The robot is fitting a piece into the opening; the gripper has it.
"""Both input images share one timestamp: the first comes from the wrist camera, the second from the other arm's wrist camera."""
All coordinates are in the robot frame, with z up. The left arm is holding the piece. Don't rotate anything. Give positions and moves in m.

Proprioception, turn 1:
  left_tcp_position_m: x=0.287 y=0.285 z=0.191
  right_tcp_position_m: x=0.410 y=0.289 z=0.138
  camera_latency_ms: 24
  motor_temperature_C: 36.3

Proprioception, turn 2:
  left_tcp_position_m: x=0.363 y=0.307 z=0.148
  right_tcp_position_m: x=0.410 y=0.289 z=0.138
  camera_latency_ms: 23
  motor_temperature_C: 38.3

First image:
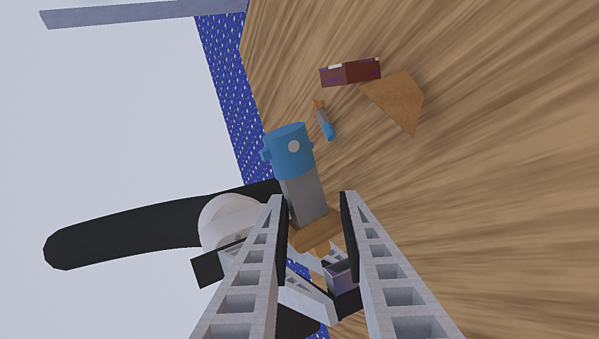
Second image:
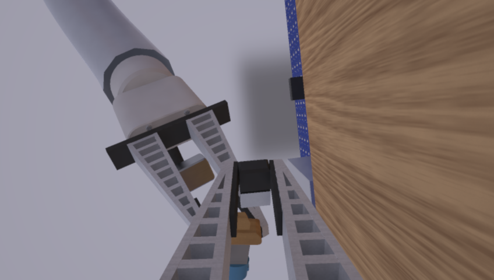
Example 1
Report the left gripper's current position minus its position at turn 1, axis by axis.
x=0.076 y=0.022 z=-0.043
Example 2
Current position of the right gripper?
x=0.410 y=0.289 z=0.138
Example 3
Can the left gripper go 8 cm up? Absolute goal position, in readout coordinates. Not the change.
x=0.363 y=0.307 z=0.228
